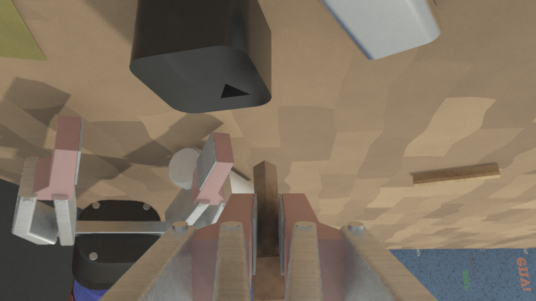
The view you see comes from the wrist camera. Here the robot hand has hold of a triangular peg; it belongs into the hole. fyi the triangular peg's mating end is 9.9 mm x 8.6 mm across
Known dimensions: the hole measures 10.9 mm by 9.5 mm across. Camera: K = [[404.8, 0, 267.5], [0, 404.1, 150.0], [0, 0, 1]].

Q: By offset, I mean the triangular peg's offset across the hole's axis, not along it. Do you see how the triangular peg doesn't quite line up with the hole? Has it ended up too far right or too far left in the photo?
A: It's ended up too far right.

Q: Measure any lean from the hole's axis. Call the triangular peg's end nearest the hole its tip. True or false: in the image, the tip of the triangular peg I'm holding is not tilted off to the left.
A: False

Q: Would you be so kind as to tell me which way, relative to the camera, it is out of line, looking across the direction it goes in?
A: Away from the camera
